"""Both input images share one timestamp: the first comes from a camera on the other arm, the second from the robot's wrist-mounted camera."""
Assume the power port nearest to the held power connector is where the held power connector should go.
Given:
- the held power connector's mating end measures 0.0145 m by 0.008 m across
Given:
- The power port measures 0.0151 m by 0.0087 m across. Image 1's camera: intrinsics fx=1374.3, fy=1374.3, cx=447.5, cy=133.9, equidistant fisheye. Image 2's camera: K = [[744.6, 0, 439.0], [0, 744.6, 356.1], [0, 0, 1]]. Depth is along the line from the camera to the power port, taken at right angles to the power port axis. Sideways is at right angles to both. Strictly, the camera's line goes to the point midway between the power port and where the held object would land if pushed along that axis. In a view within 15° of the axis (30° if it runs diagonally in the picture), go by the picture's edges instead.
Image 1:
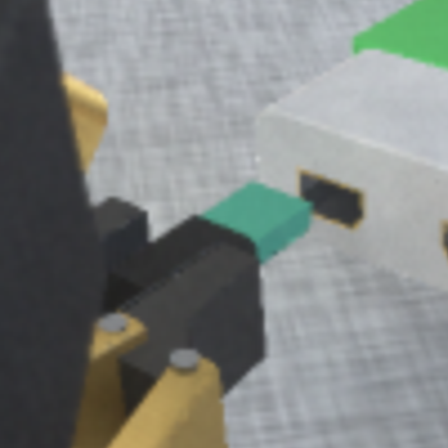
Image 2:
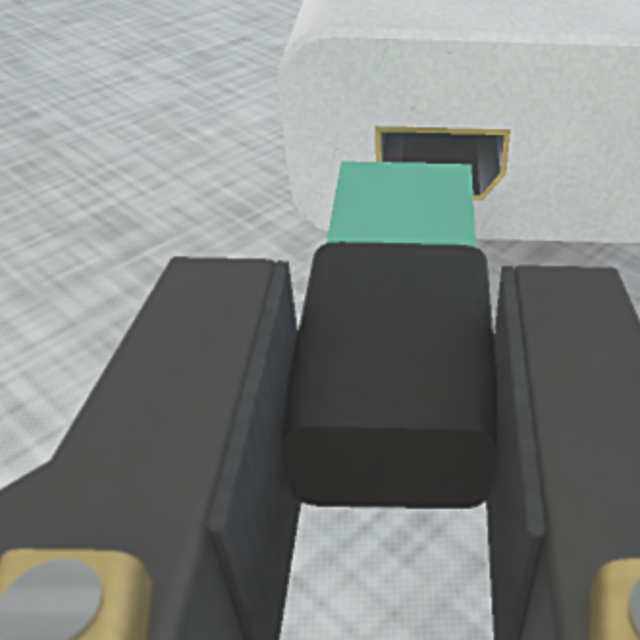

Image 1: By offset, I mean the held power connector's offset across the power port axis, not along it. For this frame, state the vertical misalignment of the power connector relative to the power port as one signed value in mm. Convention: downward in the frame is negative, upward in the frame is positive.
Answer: +4.1 mm

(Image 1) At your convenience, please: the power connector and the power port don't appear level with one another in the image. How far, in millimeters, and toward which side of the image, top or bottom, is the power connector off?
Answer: Toward the top, 4.1 mm

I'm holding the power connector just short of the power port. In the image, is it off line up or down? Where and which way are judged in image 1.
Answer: up

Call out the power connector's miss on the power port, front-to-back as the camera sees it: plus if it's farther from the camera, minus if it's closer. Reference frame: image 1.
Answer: +1.8 mm

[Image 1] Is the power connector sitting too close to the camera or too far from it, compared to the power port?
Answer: Too far
